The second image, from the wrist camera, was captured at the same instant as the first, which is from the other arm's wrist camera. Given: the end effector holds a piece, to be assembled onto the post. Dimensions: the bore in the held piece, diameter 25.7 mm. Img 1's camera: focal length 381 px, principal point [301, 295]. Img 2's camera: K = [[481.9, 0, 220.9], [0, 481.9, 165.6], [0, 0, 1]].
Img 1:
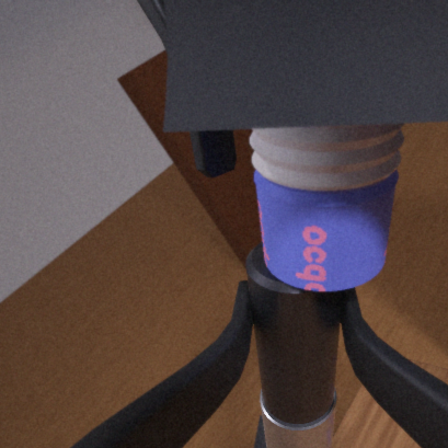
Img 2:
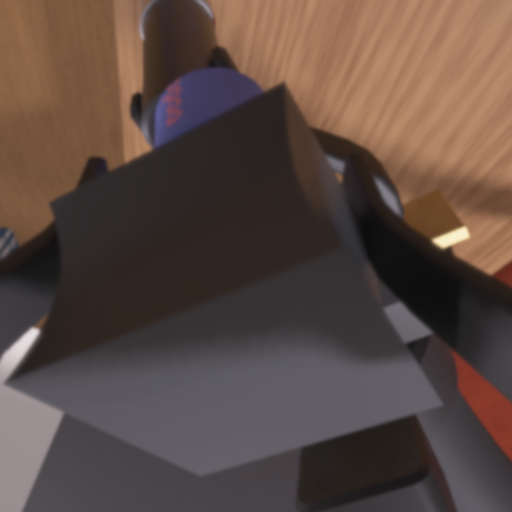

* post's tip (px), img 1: [295, 255]
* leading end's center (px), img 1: [324, 253]
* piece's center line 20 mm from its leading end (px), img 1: [325, 171]
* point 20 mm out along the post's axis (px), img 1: [293, 174]
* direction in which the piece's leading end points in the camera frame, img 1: [0.03, 0.75, 0.66]
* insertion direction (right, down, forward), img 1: [0.01, 0.75, 0.66]
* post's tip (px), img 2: [189, 129]
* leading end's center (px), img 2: [213, 118]
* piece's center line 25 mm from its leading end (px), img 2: [222, 188]
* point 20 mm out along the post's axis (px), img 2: [195, 183]
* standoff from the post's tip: 0.5 mm
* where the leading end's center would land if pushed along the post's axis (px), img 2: [213, 117]
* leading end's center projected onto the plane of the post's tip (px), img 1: [324, 255]
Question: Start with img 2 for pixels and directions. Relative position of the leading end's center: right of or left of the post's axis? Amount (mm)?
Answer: right, 6.3 mm
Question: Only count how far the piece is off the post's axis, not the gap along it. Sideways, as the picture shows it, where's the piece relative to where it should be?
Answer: Too far right
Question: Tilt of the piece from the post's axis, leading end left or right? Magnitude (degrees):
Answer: right, 1°
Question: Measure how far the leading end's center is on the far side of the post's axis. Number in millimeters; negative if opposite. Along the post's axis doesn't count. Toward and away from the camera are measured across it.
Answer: -2.7
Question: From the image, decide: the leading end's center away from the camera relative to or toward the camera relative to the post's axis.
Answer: toward
